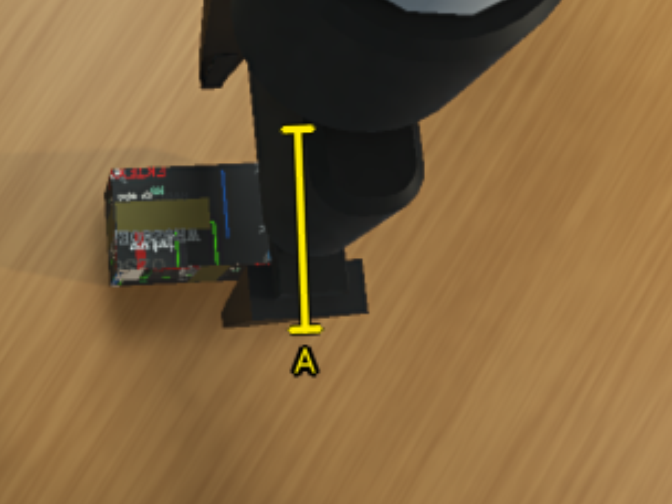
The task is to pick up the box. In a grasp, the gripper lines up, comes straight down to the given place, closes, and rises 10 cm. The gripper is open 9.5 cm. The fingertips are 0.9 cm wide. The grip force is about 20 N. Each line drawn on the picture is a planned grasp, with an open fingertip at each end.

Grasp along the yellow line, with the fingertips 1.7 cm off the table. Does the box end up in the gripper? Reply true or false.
true
